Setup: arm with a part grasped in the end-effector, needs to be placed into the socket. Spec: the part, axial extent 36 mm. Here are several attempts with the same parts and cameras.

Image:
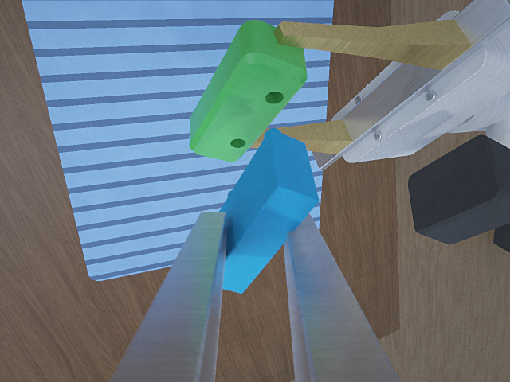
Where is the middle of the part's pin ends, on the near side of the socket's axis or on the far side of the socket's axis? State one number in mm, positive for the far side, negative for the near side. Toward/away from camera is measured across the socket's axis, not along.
2.3
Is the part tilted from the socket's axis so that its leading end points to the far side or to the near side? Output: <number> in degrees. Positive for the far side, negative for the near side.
21
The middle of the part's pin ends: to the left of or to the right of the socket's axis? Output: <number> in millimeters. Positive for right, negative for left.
-1.2
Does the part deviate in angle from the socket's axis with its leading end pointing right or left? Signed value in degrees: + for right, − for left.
-1
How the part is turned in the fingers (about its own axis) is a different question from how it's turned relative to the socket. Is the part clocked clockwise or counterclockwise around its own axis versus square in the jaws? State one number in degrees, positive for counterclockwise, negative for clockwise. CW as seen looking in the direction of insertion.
-27

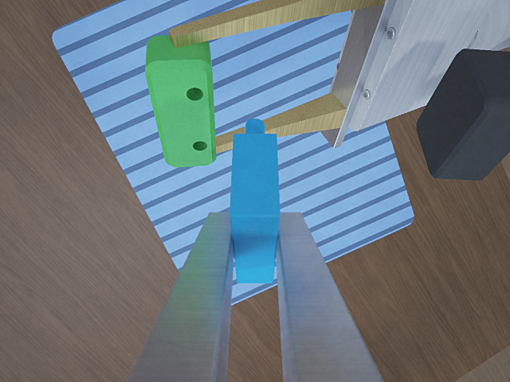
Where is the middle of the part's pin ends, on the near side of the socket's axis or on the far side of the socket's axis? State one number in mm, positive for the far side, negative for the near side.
-11.0
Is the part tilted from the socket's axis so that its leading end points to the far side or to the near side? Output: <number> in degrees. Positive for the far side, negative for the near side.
1
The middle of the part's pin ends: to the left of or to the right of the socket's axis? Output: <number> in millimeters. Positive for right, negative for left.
19.1
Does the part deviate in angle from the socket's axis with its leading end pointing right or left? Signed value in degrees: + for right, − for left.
7
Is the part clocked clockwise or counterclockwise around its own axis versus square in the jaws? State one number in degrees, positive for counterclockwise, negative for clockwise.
0

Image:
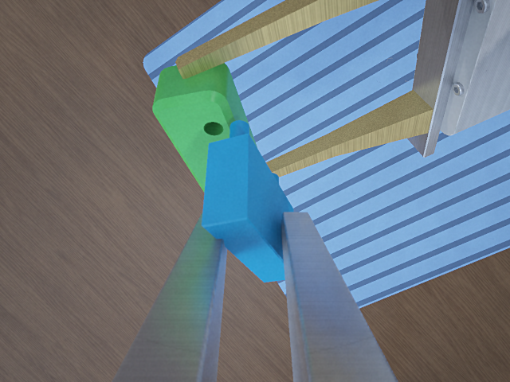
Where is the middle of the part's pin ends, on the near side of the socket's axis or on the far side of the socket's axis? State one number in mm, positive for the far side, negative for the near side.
-3.7
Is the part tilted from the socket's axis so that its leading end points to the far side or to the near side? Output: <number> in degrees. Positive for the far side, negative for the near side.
-1
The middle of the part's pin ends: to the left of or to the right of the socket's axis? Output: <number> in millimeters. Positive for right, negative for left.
9.7
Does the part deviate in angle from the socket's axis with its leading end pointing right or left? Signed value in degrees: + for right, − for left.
0
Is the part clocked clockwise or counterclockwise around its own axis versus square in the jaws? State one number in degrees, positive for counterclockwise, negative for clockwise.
21

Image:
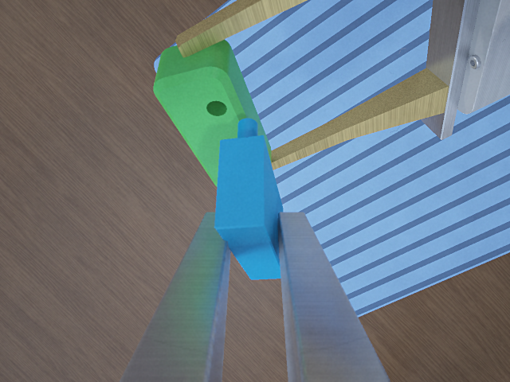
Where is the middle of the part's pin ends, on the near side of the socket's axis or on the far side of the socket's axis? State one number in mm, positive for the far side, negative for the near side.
1.4
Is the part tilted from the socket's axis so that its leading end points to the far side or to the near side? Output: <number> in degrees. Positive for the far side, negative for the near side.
-5
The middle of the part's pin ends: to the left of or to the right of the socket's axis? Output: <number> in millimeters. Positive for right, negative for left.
7.8
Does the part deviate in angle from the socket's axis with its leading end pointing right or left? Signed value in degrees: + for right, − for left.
0
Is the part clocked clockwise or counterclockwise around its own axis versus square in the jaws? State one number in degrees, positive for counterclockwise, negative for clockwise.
11

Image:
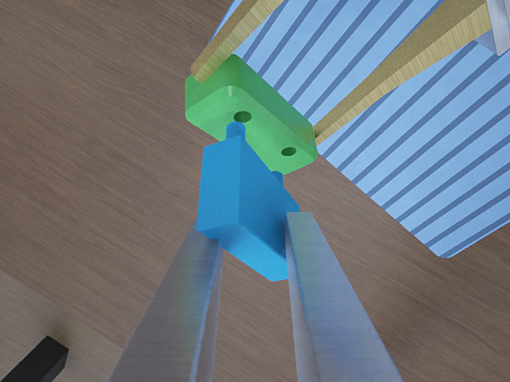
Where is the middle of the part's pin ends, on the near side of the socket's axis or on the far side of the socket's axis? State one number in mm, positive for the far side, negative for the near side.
-6.7
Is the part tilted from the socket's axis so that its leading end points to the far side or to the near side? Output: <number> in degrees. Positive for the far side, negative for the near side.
4
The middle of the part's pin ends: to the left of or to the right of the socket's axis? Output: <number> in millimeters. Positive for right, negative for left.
-4.2
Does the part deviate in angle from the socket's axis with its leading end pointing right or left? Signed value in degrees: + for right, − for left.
5
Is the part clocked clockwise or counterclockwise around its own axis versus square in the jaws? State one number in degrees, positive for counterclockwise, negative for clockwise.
27

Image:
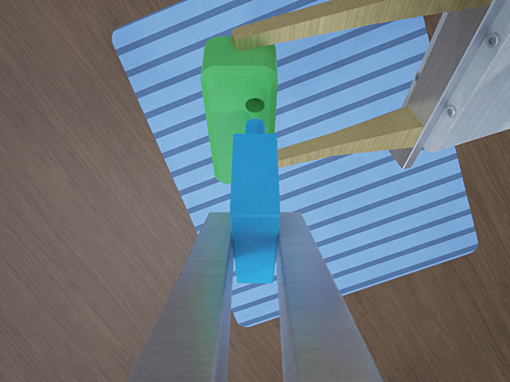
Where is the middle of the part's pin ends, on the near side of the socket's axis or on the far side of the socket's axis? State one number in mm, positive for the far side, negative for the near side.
0.0
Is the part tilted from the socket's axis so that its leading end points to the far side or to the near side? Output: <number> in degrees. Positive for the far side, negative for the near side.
0
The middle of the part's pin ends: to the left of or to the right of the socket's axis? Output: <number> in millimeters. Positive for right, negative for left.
0.0
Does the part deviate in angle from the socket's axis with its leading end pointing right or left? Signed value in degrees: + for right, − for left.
0
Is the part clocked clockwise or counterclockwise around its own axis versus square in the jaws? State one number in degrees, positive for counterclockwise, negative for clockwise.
0

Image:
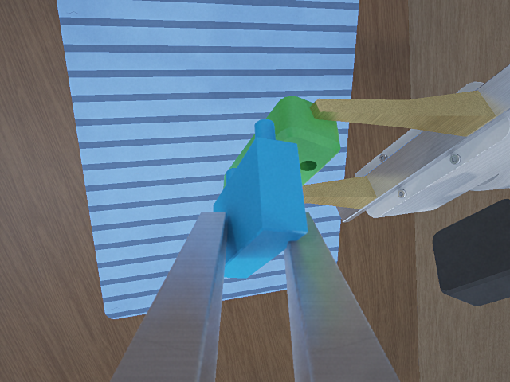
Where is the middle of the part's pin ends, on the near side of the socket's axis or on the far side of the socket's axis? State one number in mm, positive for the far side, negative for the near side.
-23.5
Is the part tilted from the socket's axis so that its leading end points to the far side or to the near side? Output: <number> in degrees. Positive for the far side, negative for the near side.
-6
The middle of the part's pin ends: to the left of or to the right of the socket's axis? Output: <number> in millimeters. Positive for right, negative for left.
-13.5
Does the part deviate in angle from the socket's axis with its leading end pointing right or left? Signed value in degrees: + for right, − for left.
-3
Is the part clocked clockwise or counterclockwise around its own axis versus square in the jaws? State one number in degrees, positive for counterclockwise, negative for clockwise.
-21

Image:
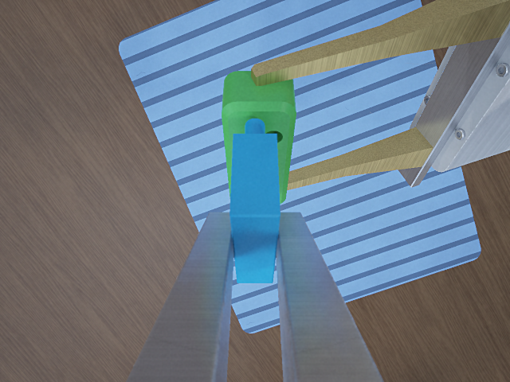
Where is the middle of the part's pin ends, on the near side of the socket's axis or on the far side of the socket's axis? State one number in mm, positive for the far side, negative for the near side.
-8.4
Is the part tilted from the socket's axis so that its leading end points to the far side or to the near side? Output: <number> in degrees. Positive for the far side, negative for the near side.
0
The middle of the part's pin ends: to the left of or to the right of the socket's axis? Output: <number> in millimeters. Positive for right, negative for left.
-5.6
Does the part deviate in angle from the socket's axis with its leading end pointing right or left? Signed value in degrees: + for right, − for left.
0
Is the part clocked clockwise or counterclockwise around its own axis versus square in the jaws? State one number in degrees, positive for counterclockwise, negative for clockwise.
0
